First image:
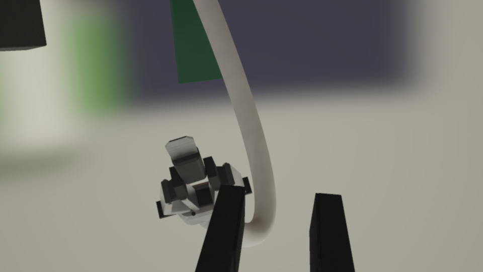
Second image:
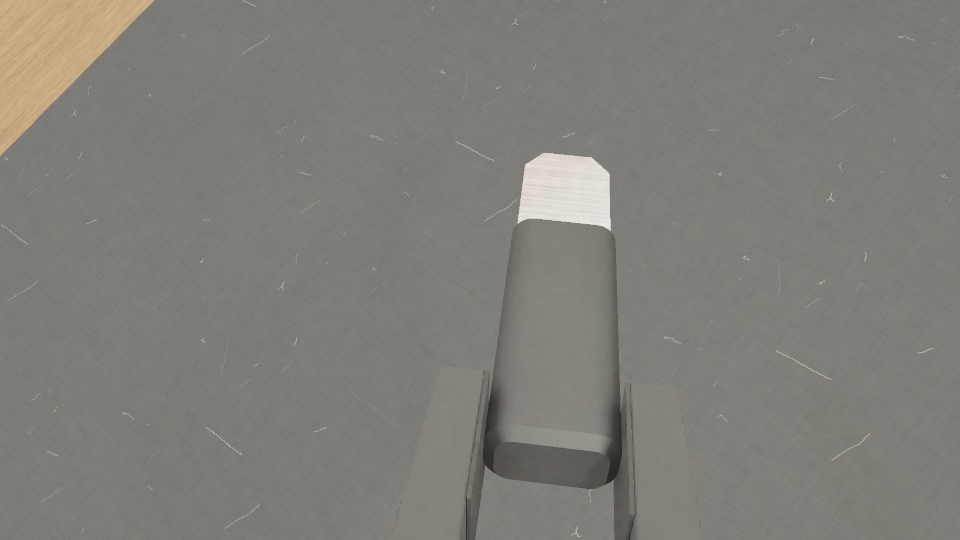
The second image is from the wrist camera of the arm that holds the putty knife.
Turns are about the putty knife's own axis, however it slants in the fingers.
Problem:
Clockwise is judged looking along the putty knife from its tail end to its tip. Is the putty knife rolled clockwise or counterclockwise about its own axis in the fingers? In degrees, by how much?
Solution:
2° clockwise
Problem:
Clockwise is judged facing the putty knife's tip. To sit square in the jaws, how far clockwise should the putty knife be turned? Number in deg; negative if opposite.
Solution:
2
